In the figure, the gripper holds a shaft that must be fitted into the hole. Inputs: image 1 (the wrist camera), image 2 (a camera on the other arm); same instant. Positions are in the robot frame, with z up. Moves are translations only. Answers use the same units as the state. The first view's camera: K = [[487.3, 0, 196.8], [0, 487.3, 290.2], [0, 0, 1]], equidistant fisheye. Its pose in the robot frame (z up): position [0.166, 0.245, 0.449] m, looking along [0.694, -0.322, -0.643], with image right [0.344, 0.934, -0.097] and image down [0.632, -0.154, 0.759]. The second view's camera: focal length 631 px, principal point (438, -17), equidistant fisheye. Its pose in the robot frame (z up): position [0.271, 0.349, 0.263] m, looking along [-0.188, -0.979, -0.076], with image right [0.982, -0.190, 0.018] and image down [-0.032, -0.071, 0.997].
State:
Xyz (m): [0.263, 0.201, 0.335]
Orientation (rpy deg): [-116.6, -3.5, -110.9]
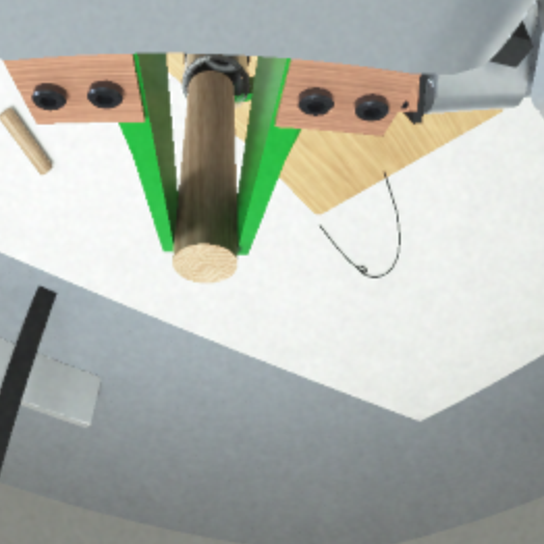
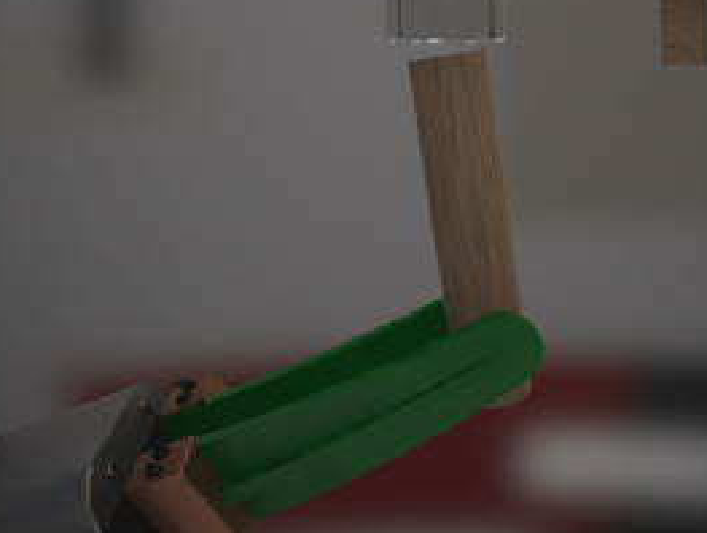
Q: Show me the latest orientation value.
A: [-116.6, -3.5, -110.9]
